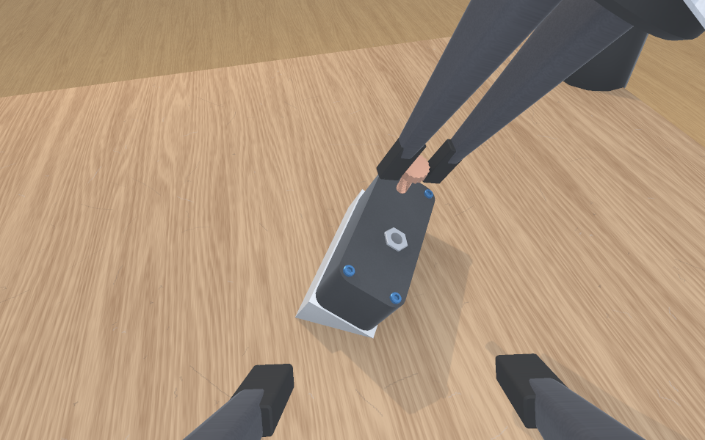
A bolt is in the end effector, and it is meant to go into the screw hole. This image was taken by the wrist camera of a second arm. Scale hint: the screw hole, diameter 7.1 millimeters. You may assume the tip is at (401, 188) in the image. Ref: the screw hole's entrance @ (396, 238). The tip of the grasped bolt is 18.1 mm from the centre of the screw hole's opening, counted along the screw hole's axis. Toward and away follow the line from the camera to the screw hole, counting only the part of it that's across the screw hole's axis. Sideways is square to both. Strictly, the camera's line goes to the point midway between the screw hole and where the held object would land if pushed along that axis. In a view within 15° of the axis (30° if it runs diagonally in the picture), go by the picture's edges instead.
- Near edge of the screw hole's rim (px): (393, 242)
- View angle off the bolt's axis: 35°
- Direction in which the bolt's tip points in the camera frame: [-0.21, 0.44, 0.87]
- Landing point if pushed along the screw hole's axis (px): (385, 207)
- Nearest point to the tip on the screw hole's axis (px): (414, 220)
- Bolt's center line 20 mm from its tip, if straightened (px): (422, 165)

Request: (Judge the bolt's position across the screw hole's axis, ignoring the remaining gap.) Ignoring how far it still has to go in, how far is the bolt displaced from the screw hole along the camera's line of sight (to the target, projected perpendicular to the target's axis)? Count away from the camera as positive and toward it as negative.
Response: +11.4 mm

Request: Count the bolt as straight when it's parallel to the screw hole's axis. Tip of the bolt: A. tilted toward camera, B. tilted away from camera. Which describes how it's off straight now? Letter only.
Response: B

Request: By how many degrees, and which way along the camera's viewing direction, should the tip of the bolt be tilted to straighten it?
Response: 15° toward the camera
